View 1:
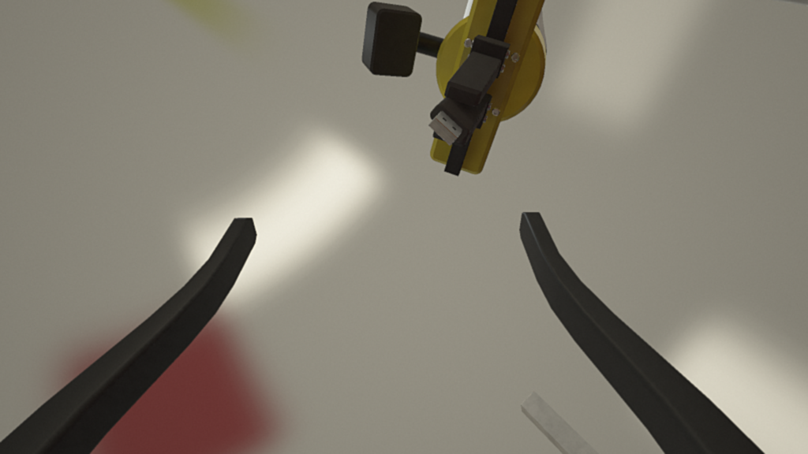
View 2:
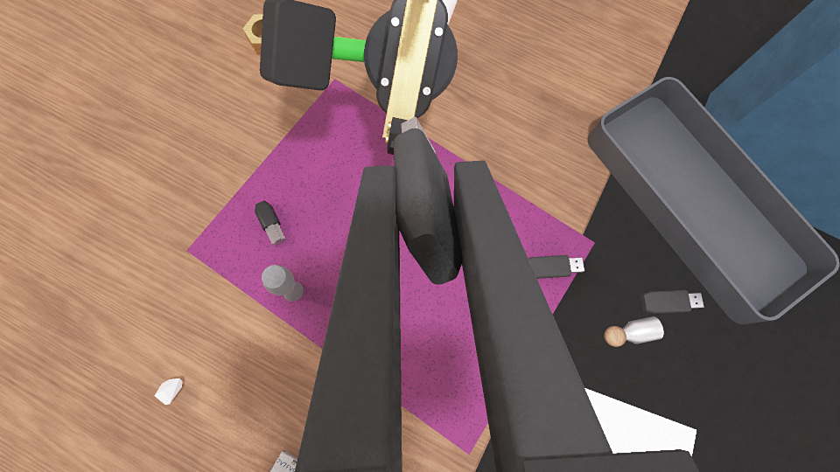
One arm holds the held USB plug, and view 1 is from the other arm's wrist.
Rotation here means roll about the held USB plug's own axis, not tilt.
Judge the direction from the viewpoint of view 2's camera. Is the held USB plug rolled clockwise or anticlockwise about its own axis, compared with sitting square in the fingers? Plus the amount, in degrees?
Anticlockwise, 25°
